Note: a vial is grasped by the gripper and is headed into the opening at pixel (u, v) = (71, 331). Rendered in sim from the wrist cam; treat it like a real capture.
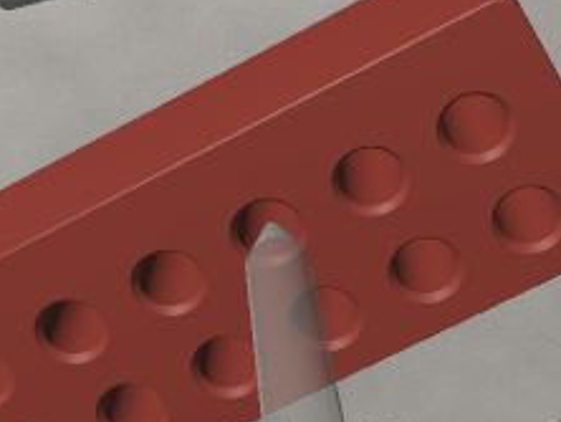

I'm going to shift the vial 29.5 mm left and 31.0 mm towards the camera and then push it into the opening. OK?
No. That move goes the wrong way. Swing the vial's rear end 8° left, pivoting on its tip. Move the vial 29.5 mm left and 31.0 mm away from the camera. Then push it straight in.
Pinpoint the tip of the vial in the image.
(272, 228)
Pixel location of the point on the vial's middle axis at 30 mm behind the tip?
(293, 365)
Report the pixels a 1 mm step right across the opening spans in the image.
5.7
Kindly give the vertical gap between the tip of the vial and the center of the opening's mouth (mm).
4.4 mm
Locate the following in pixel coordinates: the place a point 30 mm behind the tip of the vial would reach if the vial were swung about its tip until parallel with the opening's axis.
(263, 366)
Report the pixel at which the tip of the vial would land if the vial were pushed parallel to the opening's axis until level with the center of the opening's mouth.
(273, 212)
